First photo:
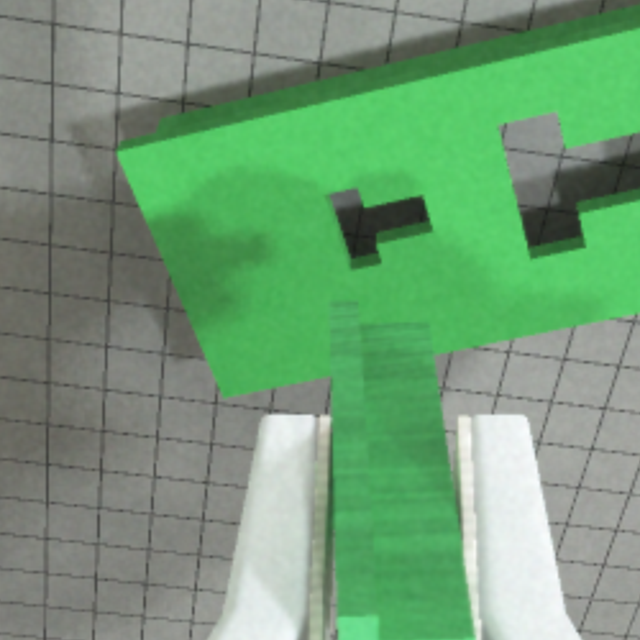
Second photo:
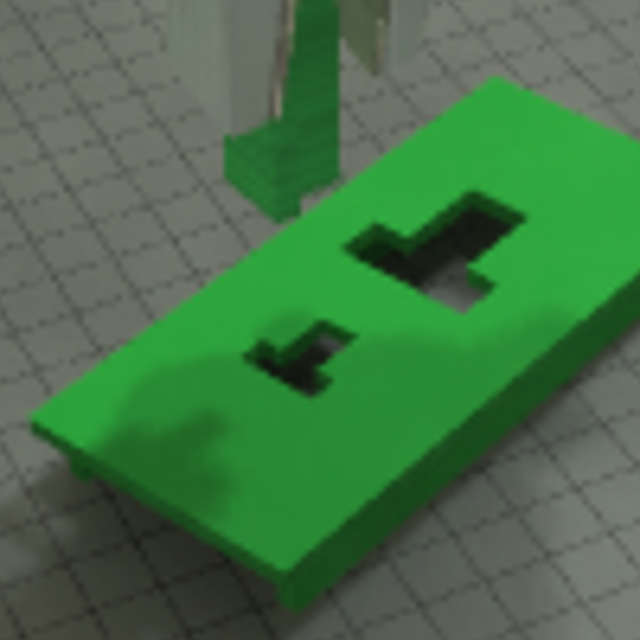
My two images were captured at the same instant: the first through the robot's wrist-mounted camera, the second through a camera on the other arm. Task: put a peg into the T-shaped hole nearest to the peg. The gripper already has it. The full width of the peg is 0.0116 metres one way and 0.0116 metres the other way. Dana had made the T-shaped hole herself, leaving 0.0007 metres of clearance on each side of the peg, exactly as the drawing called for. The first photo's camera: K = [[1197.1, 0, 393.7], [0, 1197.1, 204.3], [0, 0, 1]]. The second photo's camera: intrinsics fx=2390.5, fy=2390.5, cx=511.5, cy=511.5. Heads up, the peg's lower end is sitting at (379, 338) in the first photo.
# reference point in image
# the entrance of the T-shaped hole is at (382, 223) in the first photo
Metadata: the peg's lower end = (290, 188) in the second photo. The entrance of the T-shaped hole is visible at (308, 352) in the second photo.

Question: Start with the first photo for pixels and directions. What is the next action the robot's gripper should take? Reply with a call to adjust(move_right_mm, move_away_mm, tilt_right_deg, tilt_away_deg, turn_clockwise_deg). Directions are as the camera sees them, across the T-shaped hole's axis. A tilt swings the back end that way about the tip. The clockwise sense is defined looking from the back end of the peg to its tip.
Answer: adjust(0.2, 0.7, -3, 2, -15)
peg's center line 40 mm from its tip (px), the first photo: (402, 606)
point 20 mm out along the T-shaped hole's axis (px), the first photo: (381, 311)
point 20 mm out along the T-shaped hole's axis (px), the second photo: (298, 231)
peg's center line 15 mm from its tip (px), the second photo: (286, 82)
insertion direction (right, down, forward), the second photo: [0.00, 0.70, 0.71]
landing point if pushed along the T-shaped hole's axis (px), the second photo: (303, 350)
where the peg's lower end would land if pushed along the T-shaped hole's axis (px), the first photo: (381, 219)
